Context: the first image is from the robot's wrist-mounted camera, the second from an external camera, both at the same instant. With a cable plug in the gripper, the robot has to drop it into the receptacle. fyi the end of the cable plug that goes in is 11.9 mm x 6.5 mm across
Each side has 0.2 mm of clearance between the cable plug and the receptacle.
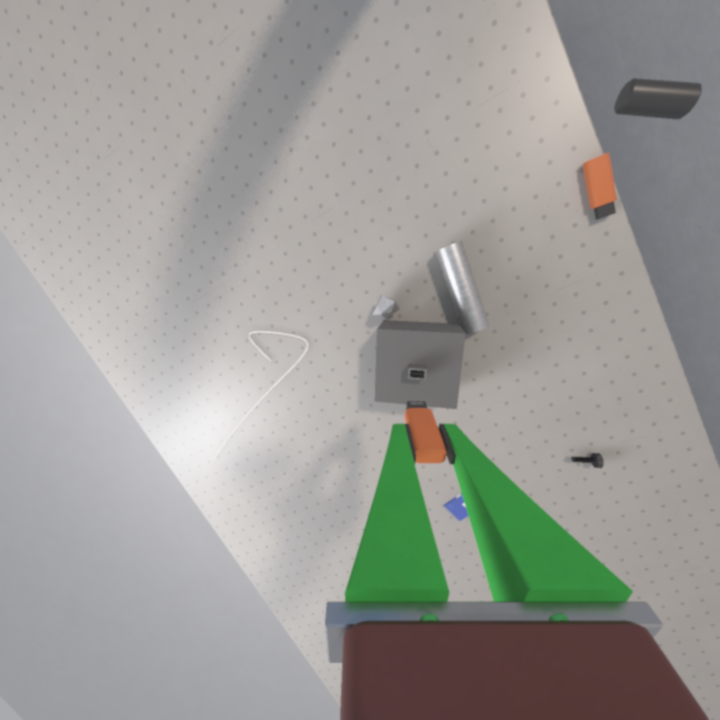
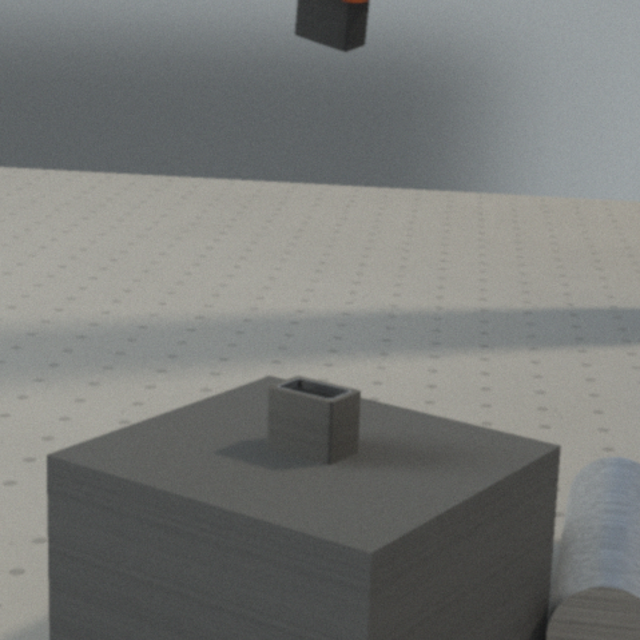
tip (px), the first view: (415, 405)
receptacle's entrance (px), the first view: (417, 374)
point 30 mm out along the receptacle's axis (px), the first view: (416, 387)
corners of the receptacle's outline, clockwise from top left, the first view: (410, 369), (425, 370), (424, 378), (409, 377)
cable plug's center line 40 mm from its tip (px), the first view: (428, 449)
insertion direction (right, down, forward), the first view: [0.19, -0.28, 0.94]
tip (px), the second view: (329, 40)
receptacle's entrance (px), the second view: (314, 388)
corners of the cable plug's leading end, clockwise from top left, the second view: (292, 35), (314, 28), (366, 45), (345, 52)
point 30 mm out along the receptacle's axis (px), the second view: (319, 235)
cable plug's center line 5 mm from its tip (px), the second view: (332, 13)
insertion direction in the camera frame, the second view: [-0.05, 0.97, 0.25]
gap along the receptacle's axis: 65.9 mm
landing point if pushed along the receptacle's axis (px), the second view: (318, 387)
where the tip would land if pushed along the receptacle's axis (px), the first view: (417, 372)

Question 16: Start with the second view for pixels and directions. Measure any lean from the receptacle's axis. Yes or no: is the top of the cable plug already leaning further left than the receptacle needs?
no

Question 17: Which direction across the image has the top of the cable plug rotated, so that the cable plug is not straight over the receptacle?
Right

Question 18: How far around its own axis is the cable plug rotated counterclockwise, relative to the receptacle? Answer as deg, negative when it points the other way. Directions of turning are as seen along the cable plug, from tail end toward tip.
0

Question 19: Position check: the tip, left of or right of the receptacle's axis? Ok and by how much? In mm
right, 0.8 mm

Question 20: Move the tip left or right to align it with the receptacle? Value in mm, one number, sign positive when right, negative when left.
-0.8

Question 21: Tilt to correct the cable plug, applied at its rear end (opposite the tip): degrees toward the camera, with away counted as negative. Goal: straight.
-14°

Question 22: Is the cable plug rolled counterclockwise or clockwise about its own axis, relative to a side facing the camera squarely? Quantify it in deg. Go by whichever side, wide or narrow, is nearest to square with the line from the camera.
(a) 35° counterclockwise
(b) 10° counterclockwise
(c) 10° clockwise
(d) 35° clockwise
d

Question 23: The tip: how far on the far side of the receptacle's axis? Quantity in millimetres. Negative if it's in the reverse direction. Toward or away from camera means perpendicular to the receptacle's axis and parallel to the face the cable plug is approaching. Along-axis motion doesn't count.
+1.1

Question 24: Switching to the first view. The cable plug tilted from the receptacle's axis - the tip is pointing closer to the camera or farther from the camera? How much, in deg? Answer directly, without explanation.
closer, 10°

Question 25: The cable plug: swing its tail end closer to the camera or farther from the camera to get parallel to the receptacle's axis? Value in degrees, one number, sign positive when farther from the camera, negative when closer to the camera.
-10
